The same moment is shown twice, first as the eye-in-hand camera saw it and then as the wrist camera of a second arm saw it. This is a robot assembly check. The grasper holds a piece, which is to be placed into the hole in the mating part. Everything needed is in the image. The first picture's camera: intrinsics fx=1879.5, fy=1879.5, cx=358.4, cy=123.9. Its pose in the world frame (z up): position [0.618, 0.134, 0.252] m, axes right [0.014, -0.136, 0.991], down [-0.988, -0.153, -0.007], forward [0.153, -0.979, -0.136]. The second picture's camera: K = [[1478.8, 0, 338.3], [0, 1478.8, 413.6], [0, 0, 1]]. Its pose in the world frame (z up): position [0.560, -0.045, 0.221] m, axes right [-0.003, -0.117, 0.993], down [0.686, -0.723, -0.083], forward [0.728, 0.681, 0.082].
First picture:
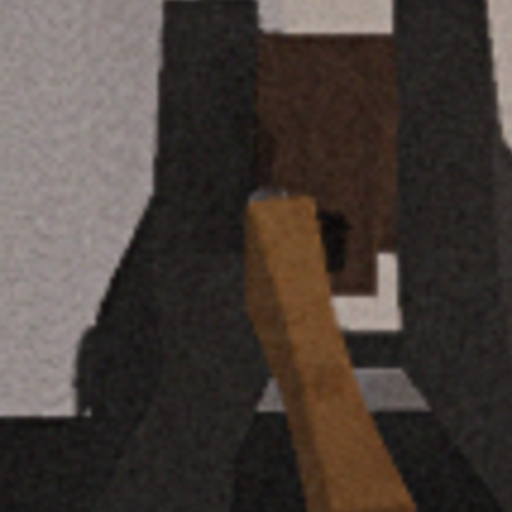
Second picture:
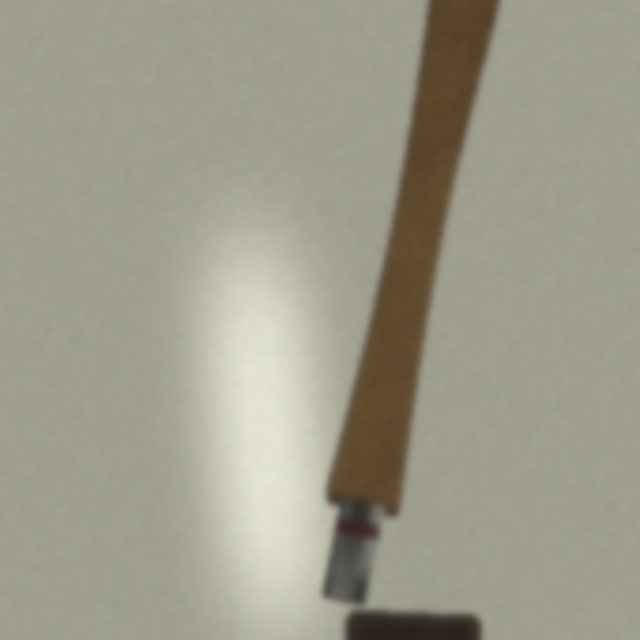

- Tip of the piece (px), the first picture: x=268, y=216
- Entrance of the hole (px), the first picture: x=326, y=243
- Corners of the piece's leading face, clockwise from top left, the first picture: x=249, y=188, x=287, y=186, x=287, y=243, x=249, y=246
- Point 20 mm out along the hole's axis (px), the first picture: x=326, y=413
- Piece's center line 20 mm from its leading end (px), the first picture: x=313, y=374
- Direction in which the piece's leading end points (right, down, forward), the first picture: [-0.18, -0.43, 0.89]
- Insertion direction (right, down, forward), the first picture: [-0.02, -0.46, 0.89]
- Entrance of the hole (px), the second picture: x=411, y=611
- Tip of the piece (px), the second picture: x=342, y=602
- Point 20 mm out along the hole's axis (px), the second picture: x=423, y=272
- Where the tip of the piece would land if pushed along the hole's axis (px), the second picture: x=342, y=608
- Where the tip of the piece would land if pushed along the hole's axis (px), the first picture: x=268, y=213
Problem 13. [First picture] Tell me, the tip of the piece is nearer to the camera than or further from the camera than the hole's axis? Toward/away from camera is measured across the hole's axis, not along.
Nearer
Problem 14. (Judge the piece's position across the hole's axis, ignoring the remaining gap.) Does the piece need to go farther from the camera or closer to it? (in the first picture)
Farther from the camera, by 2.3 mm.
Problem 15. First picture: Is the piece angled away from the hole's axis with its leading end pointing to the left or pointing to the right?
Left
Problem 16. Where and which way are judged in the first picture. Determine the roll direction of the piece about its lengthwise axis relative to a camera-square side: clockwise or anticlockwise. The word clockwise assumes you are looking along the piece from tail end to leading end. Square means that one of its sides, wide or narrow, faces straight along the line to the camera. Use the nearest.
Clockwise
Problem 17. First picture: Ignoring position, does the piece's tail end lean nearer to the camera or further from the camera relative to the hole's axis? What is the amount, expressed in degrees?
Nearer, 2°
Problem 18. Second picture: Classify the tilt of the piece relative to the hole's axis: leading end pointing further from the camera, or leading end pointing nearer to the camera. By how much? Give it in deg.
Nearer, 2°
